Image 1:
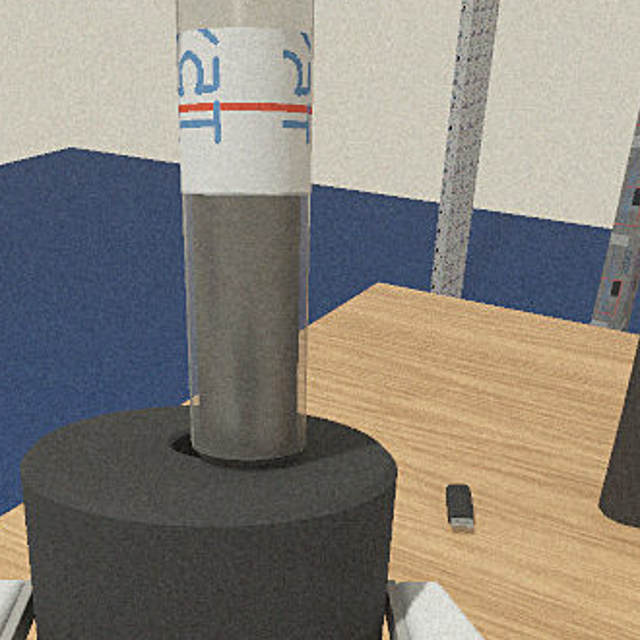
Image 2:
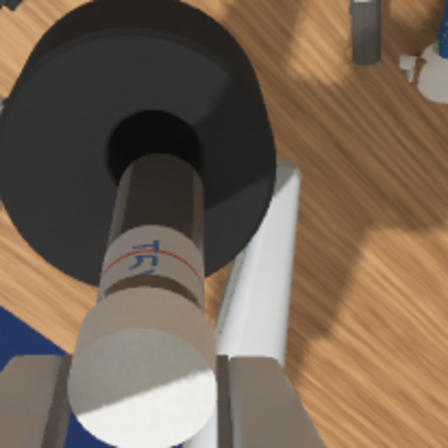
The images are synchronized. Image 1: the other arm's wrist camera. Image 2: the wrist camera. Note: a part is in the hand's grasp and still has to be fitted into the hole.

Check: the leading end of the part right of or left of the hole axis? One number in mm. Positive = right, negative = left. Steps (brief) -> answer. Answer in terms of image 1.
Tip at (248, 449), hole at (231, 441)
Gap along the axis ≈ 0.6 mm
Pushed straight in, it lands at (248, 454)
Its miss has a component of 17.1 px right
Scale that way ≈ 7.41 px/mm
Offset = 17.1 / 7.41 = 2.3 mm
Answer: 2.3
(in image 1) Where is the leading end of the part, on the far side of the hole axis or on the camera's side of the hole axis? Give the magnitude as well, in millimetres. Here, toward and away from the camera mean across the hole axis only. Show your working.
Image 1: tip at (248, 449), hole at (231, 441)
Image 2: tip at (161, 191), hole at (154, 156)
Let g be the gap along the axis, d the offset away from image 1's camera, and s the offset to the right in image 1
s ≈ 2.3 mm
In image 1 it looks -1.0 mm out along the axis: 0.96 g + 0.28 d = -1.0
In image 2 it looks 5.9 mm out along the axis: 0.34 g - 0.93 d + 0.12 s = 5.9
Solving: g = 0.7 mm, d = -5.8 mm
Answer: Camera's side, 5.8 mm
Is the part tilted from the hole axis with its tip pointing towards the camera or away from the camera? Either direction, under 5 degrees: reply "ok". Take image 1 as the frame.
ok
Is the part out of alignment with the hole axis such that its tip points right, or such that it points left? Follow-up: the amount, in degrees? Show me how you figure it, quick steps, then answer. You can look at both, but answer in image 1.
Tip at (248, 449)
30 mm back along its center line: (246, 202)
If it were straight, that would be at (252, 202)
The difference has a component of 6.2 px left
At about 8.56 px/mm, that's 6.2 / 8.56 = 0.7 mm
Its back end leans asin(0.7 / 30) = 1° that way, so its tip points right
Answer: Right, 1 degree
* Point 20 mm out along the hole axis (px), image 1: (232, 290)
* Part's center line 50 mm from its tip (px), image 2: (147, 336)
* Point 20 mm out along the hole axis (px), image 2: (152, 201)
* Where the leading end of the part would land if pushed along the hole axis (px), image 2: (161, 189)
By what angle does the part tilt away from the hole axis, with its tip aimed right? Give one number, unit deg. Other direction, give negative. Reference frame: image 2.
1
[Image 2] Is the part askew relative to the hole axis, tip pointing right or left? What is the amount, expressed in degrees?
Right, 1 degree
